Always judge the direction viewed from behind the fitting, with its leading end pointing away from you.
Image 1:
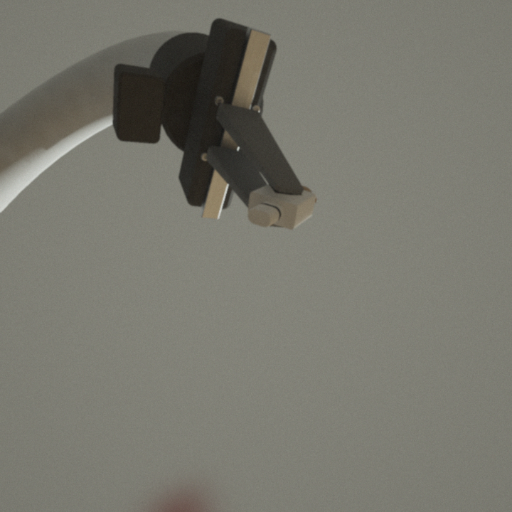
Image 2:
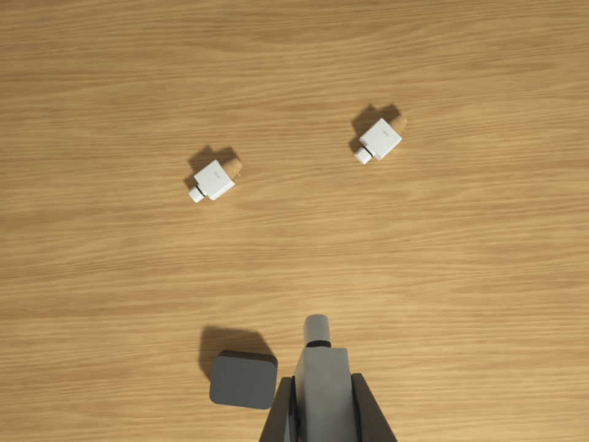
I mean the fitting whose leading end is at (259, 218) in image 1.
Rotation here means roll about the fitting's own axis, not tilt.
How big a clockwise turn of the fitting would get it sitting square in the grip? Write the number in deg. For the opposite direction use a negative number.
-11
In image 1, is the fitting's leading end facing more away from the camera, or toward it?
Toward
